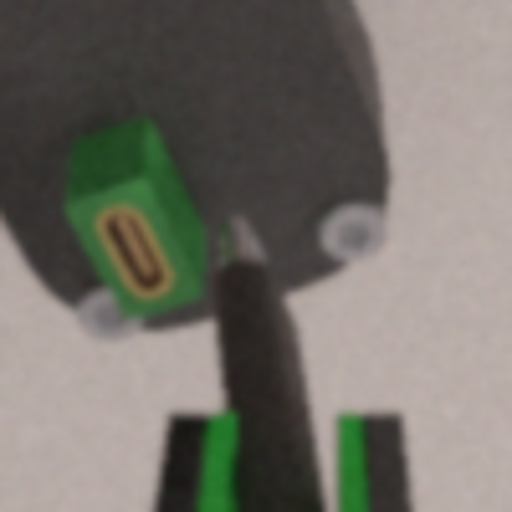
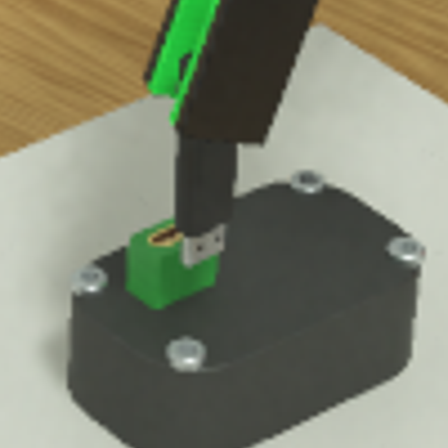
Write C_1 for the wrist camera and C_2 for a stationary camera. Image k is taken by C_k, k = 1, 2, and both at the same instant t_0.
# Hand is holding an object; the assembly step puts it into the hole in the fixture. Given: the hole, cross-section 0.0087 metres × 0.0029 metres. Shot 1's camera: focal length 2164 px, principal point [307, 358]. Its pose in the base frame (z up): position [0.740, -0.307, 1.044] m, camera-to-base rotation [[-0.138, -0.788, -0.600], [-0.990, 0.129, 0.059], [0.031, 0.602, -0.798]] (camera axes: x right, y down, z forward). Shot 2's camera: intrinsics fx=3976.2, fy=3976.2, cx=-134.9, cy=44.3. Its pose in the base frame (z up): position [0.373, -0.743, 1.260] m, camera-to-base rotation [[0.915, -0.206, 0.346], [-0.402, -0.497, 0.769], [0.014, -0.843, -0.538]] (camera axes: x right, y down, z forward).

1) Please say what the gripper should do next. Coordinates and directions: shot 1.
Swing the object's back end 5 degrees left and 3 degrees toward the camera, pivoting on its tip. Move the object 10 mm left and 2 mm away from the camera. Then guide it straight in.
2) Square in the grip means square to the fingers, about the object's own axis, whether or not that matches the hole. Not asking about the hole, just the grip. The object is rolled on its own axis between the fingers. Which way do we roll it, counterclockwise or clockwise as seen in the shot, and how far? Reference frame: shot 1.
Clockwise, 20°
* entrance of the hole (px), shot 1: [135, 251]
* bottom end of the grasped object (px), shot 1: [246, 252]
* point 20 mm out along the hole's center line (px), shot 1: [127, 393]
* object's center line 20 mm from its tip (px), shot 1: [268, 407]
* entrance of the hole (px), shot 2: [174, 233]
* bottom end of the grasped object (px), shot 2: [203, 254]
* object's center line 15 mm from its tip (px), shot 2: [205, 182]
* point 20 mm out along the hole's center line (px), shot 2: [181, 131]
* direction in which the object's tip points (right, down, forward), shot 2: [0.03, 0.79, 0.61]
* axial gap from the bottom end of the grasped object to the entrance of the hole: 2 mm
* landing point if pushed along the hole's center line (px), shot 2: [202, 266]
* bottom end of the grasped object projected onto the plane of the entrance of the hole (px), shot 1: [246, 237]
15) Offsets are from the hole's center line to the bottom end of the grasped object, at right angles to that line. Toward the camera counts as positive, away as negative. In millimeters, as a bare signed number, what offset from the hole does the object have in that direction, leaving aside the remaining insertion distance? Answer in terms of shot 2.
9
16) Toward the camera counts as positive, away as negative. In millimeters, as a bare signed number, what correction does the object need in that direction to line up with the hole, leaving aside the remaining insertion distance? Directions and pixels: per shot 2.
-9
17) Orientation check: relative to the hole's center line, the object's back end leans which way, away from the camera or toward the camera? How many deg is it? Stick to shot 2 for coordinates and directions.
5 degrees toward
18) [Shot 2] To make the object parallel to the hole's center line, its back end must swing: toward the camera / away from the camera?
away
